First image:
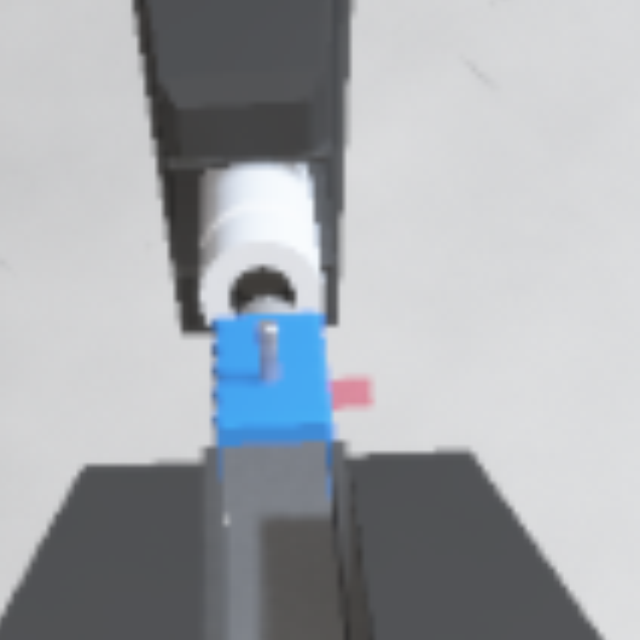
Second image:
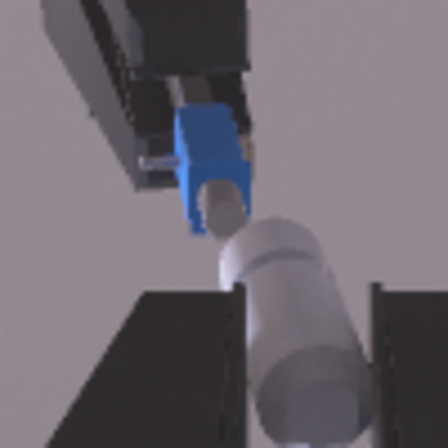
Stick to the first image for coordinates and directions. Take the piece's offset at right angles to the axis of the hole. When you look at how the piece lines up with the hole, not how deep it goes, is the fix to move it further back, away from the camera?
Yes

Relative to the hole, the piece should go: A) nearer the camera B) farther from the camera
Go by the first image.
B

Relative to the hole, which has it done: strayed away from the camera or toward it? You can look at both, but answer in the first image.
toward
